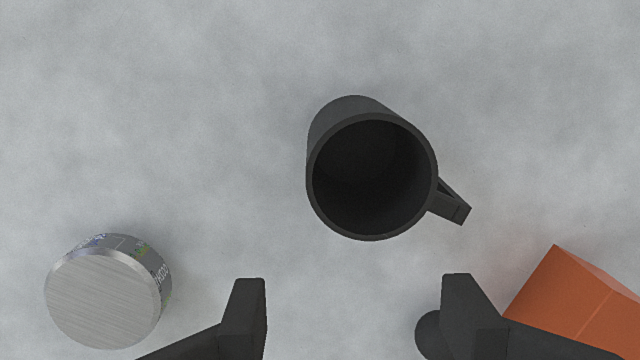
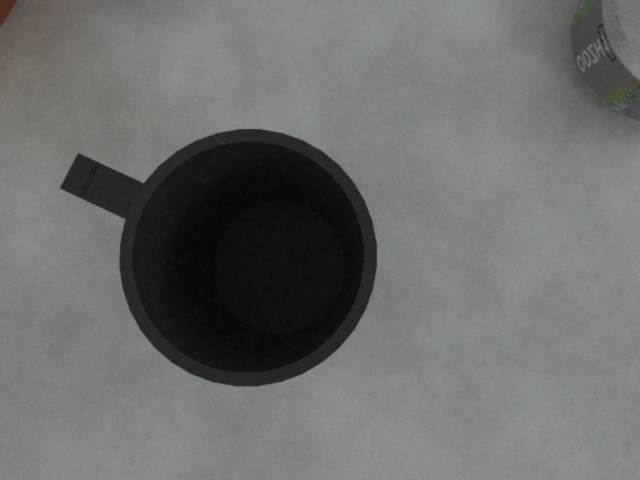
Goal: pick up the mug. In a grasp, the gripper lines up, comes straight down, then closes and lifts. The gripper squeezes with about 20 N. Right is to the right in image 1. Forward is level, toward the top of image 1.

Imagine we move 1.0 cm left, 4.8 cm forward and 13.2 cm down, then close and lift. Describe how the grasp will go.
The fingers miss it, and close on air.

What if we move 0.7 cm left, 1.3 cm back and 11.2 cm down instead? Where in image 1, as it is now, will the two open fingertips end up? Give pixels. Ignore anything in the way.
[275, 212] and [367, 210]

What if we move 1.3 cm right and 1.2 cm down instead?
[313, 282] and [471, 278]
